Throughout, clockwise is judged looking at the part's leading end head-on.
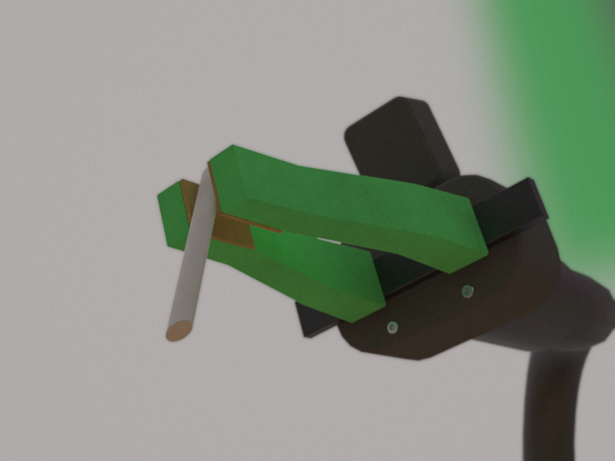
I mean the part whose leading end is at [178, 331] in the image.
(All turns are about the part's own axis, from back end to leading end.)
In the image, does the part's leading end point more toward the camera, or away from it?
toward

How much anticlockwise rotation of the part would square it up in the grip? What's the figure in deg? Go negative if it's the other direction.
-12.2
